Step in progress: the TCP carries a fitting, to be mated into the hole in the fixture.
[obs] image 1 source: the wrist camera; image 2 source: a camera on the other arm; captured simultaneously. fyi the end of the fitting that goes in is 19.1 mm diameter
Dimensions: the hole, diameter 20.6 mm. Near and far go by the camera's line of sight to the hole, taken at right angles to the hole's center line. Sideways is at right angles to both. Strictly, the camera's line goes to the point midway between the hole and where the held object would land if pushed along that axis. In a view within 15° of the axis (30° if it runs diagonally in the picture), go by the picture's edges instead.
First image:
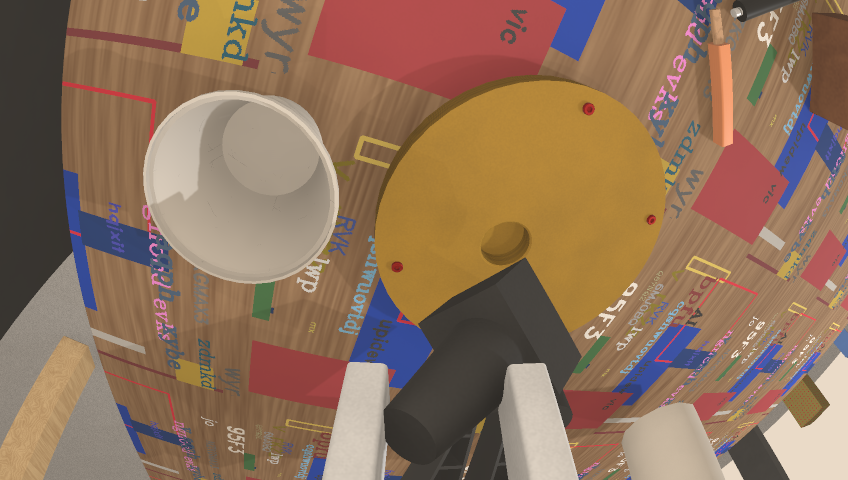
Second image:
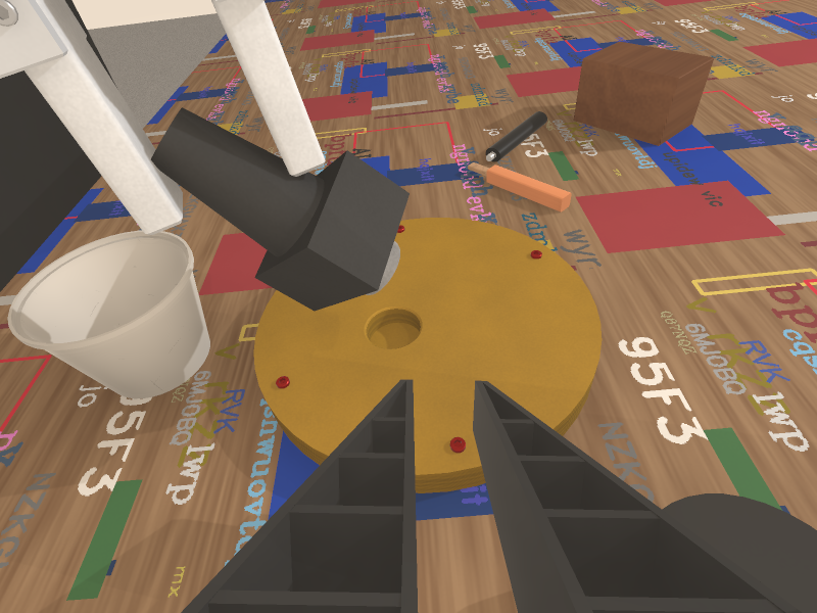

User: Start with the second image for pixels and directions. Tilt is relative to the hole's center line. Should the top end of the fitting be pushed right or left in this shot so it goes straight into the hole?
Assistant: Right.
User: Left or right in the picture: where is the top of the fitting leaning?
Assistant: Left
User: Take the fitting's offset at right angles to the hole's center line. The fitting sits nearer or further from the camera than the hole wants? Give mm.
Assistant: Nearer, 6.9 mm.
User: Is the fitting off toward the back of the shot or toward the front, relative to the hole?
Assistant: Toward the front
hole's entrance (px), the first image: x=506, y=245
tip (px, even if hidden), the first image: x=523, y=315
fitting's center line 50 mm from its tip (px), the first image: x=448, y=396
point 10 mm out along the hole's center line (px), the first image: x=513, y=259
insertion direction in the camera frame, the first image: [-0.10, -0.53, 0.84]
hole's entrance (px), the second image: x=393, y=326
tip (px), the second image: x=381, y=269
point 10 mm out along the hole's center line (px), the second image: x=389, y=307
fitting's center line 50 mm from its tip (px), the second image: x=232, y=176
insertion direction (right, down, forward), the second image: [0.10, 0.71, 0.70]
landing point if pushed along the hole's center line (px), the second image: x=394, y=340
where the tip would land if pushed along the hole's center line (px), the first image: x=499, y=259
